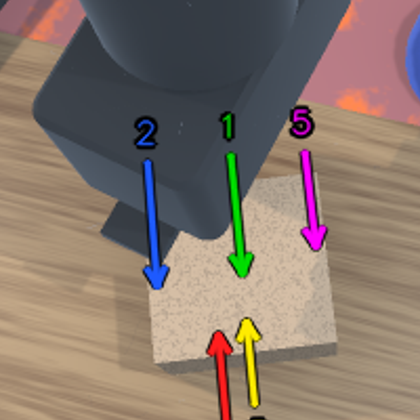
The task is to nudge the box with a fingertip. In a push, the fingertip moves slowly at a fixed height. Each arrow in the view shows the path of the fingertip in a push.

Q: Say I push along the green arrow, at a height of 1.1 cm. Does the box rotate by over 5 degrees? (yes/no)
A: no
